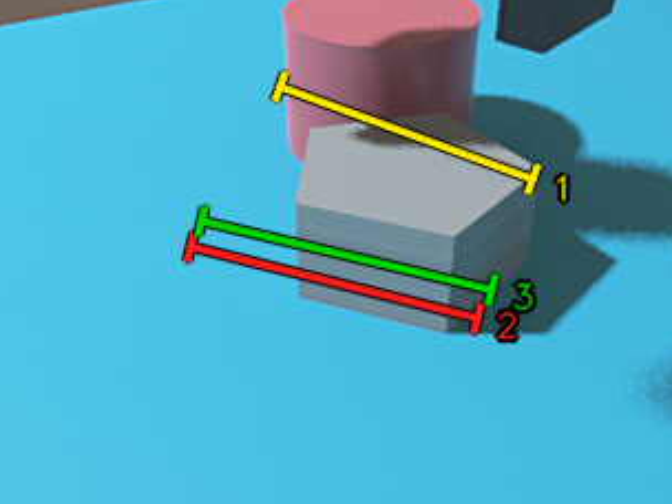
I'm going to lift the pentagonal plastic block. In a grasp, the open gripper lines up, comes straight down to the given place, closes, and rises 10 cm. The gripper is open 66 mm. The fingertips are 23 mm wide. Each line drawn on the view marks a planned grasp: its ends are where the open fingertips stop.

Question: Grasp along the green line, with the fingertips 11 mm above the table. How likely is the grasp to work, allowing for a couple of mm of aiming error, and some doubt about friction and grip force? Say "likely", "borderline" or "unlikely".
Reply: likely
